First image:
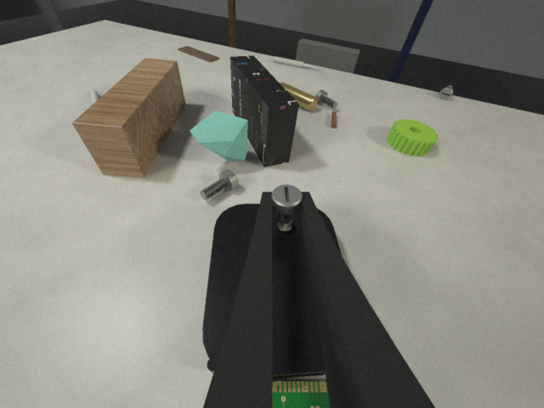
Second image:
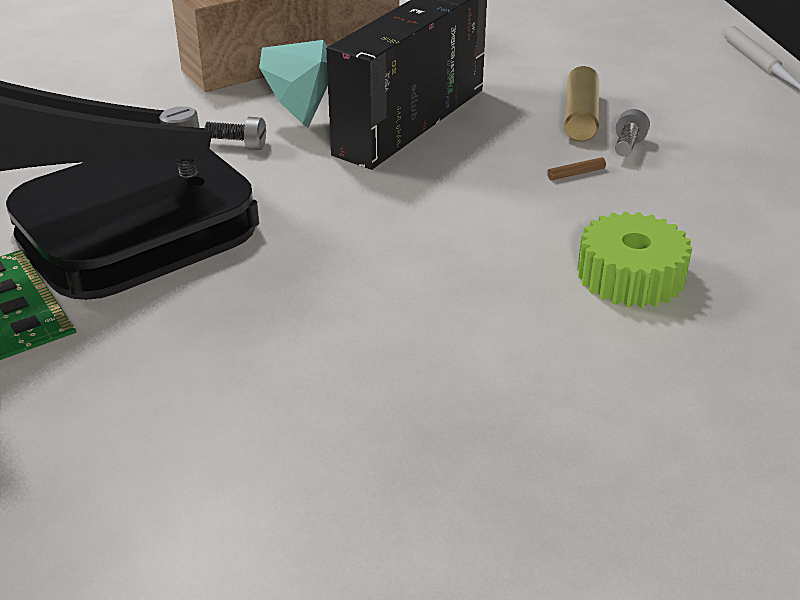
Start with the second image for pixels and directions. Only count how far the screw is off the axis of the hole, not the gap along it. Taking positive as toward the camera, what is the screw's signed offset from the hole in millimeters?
-3 mm
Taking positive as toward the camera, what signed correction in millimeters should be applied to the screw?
+3 mm
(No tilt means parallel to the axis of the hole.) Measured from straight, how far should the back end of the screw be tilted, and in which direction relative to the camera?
4°, toward the camera
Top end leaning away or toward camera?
away
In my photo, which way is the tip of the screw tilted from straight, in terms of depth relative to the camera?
Toward the camera
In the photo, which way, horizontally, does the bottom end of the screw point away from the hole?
Right
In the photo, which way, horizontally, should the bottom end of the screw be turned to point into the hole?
Left
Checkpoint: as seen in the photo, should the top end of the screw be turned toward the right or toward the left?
right
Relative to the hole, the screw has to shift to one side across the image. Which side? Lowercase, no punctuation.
right
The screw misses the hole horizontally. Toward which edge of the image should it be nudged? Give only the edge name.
right
